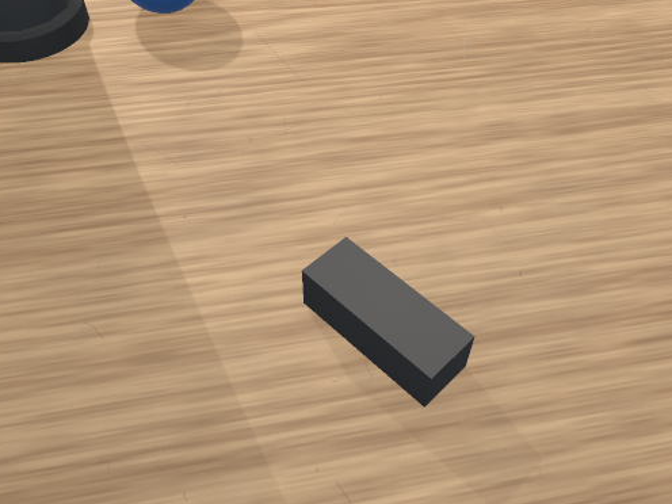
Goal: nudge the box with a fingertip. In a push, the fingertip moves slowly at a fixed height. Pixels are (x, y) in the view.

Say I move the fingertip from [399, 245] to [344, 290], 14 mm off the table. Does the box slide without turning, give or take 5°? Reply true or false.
false
